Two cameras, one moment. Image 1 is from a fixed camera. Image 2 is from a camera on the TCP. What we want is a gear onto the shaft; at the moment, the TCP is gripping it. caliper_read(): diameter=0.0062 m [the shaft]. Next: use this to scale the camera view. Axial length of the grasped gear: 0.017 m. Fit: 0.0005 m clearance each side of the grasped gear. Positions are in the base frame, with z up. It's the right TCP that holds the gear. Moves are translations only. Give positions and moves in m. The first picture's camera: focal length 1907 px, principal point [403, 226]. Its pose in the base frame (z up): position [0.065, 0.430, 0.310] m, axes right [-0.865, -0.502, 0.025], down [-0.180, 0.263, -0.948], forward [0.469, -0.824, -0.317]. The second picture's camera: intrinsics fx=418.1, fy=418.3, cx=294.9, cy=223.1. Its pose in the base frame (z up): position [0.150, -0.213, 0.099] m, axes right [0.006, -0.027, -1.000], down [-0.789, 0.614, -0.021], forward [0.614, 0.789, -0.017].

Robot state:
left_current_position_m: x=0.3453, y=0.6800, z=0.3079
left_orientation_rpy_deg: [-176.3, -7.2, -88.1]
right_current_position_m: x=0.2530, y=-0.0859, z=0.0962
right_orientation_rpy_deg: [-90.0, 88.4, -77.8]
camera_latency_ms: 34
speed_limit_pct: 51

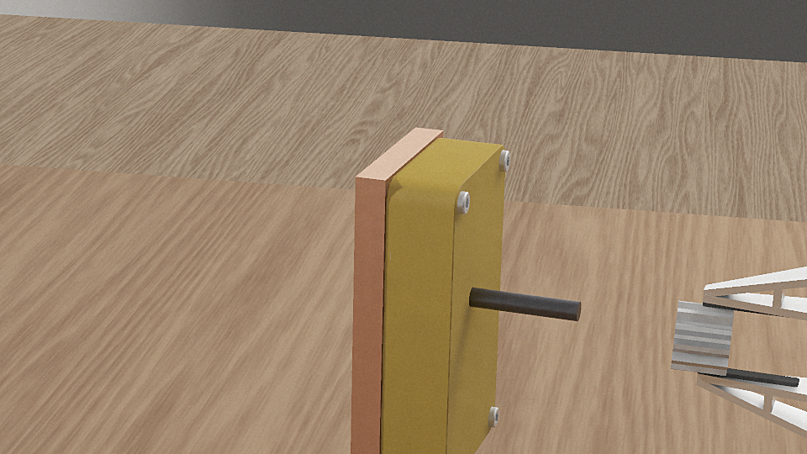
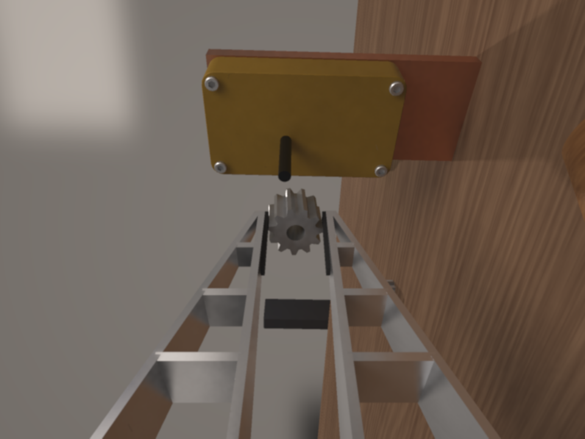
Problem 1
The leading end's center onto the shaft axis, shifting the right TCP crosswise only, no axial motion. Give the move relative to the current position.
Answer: x=-0.0006, y=0.0029, z=0.0044

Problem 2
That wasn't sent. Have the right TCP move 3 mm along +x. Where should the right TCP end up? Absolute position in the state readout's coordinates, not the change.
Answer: x=0.2560, y=-0.0859, z=0.0962
